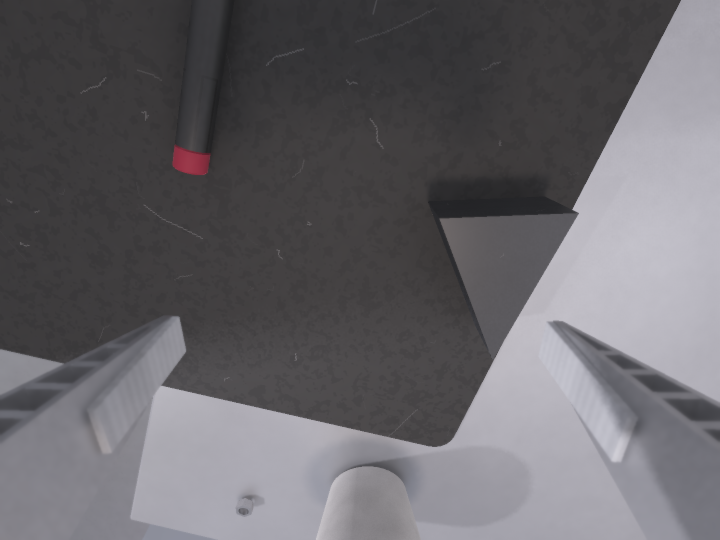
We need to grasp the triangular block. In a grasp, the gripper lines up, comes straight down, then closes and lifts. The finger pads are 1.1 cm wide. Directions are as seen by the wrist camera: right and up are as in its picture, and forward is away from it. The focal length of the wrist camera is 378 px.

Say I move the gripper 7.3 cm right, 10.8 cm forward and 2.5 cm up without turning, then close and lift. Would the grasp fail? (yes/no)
no

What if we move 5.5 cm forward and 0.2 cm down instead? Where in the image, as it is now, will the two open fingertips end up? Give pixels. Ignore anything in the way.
(244, 316) and (478, 319)

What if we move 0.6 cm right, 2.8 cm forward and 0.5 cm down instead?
(238, 334) and (520, 338)

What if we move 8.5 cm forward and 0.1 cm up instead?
(262, 302) and (459, 305)
